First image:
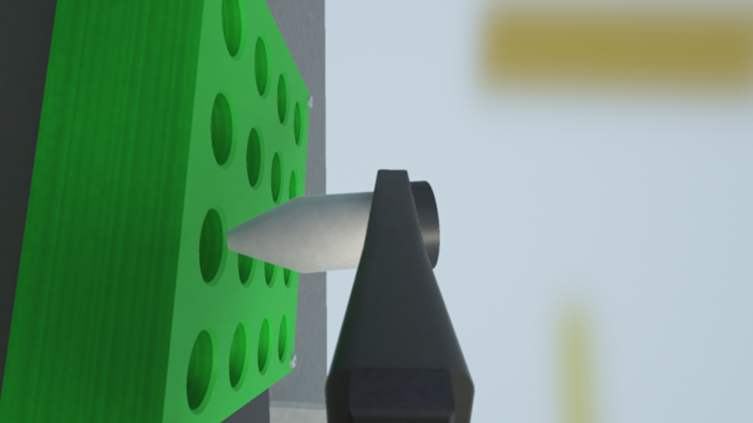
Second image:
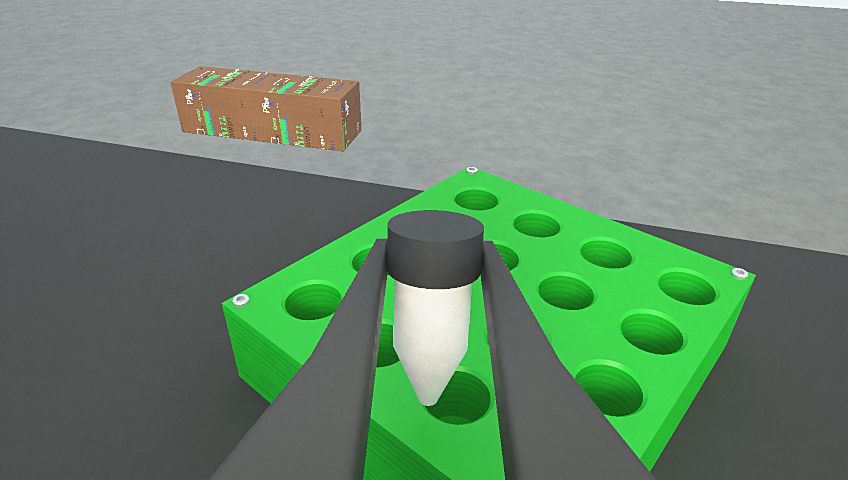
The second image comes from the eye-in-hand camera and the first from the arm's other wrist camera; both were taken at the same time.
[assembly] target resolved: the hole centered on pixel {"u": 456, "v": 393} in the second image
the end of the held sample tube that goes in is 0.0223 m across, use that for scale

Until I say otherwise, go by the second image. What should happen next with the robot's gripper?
Swing the held sample tube's back end 13° toward the viewer, pivoting on its tip. Move the held sample tube 9.2 mm to the right and 10.9 mm away from the viewer. Then push it straight in.
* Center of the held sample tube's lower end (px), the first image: (228, 240)
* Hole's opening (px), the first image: (214, 245)
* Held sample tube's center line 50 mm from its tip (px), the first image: (401, 226)
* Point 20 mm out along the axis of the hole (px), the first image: (278, 248)
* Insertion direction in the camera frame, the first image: [-1.00, -0.04, 0.05]
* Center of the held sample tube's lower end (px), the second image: (428, 400)
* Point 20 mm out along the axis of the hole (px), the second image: (459, 350)
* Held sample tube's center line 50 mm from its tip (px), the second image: (434, 251)
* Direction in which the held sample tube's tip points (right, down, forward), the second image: [-0.03, 0.94, 0.35]
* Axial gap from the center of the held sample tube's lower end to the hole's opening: 8.7 mm
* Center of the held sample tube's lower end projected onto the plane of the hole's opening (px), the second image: (427, 418)
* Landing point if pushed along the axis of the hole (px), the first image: (197, 238)
